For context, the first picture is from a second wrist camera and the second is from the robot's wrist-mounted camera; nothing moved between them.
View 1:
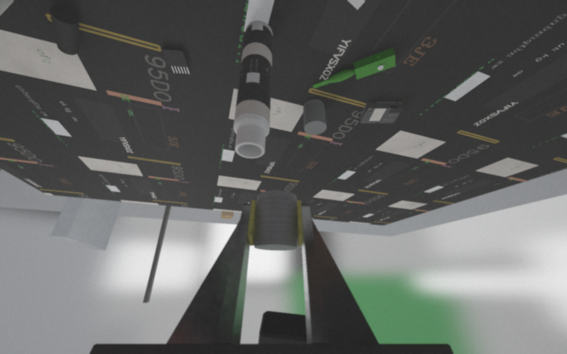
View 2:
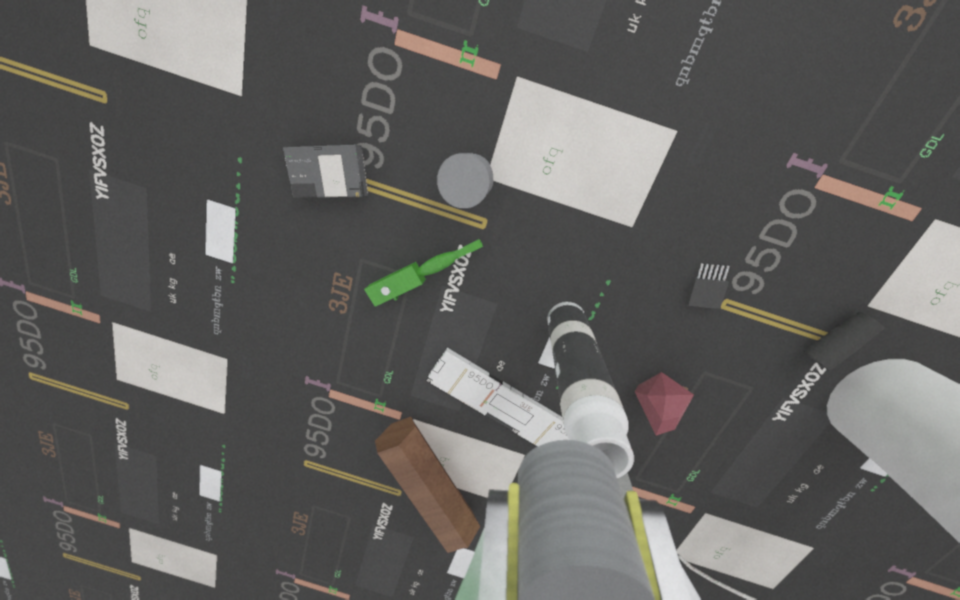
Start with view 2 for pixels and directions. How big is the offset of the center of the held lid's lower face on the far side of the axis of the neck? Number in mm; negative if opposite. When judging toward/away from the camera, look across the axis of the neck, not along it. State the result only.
-18.2

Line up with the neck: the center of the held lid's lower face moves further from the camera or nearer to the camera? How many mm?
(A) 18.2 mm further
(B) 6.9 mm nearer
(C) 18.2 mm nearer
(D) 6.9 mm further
A
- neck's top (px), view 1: [249, 151]
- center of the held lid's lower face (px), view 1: [277, 197]
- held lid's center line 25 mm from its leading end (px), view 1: [275, 241]
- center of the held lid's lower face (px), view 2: [565, 476]
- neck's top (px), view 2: [605, 460]
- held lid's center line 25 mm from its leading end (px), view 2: [583, 590]
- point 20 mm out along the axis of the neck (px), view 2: [621, 519]
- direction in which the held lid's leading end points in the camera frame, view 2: [0.09, -0.36, 0.93]
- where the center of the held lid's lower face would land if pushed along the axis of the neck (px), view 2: [557, 417]
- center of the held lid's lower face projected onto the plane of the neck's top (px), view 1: [277, 164]

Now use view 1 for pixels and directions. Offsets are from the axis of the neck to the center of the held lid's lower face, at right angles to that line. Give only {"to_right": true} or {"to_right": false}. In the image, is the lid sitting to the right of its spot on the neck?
{"to_right": true}

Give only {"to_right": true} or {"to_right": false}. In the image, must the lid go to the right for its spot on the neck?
{"to_right": false}
